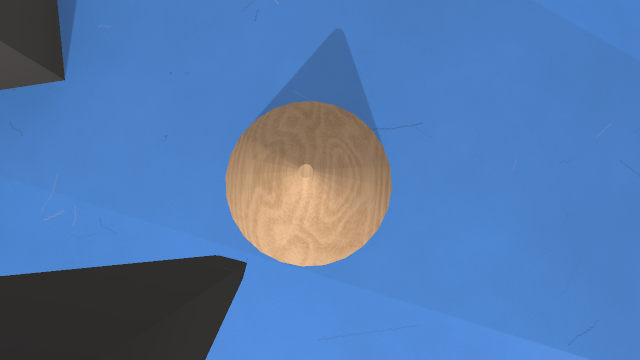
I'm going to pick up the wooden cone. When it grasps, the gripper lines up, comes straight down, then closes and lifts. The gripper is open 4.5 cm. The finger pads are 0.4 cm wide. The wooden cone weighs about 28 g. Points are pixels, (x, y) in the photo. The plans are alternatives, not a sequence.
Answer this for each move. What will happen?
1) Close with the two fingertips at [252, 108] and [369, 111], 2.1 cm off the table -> The fingers miss it, and close on air.
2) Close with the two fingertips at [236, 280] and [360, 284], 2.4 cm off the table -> The fingers miss it, and close on air.
